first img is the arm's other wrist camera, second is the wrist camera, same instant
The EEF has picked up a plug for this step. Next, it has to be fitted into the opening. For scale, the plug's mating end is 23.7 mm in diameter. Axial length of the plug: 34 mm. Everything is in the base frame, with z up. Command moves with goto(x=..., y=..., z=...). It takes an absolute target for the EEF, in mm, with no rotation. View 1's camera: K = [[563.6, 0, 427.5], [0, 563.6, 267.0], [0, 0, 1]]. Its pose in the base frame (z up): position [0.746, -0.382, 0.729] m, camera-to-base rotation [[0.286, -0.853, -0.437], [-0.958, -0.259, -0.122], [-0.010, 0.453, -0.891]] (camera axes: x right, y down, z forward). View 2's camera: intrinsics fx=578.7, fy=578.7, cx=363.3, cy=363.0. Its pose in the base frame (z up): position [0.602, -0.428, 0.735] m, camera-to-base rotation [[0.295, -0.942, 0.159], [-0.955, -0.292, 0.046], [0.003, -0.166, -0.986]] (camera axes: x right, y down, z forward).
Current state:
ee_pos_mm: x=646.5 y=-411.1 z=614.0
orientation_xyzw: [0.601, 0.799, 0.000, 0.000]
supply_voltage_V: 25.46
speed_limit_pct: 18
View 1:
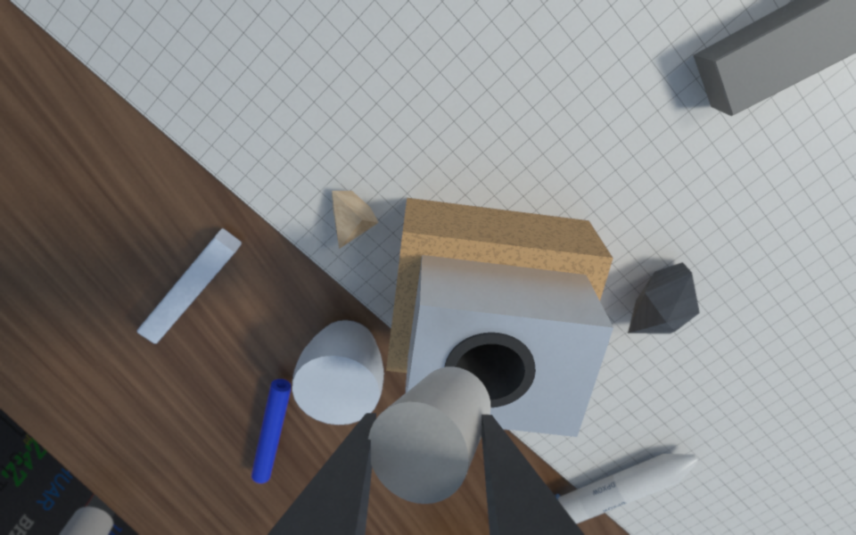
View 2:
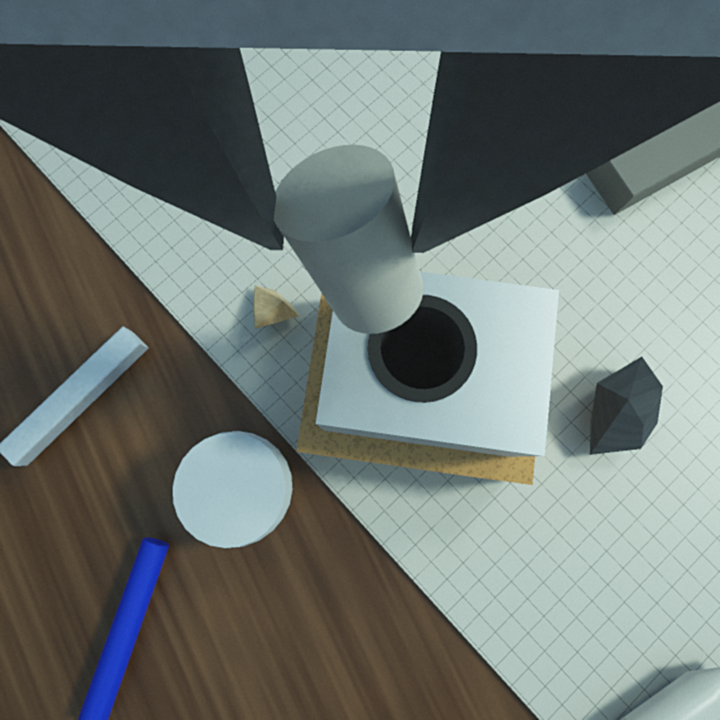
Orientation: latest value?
[0.601, 0.799, 0.000, 0.000]
